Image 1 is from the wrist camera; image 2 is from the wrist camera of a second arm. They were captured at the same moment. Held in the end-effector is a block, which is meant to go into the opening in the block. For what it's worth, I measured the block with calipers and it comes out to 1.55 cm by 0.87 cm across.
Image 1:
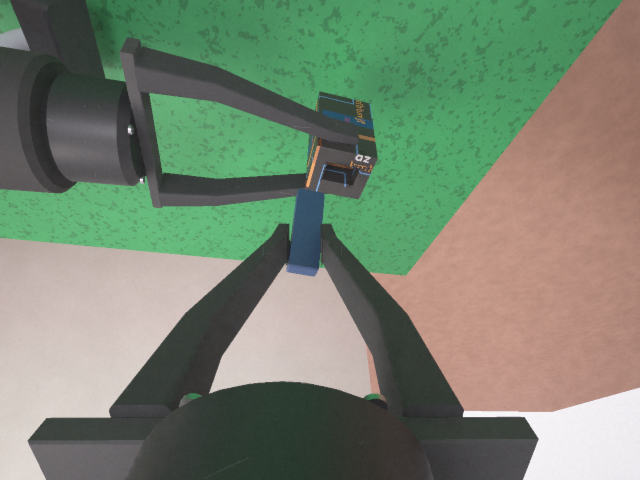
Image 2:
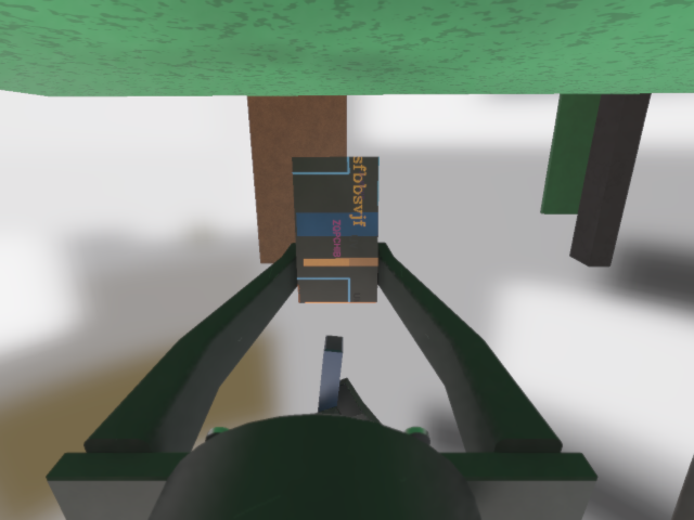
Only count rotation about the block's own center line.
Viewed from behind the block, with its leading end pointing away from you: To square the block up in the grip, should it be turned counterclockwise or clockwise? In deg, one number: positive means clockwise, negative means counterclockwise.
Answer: -13
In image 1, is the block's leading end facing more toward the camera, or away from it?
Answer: Away
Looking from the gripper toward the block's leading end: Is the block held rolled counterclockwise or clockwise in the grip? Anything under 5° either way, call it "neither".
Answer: Clockwise
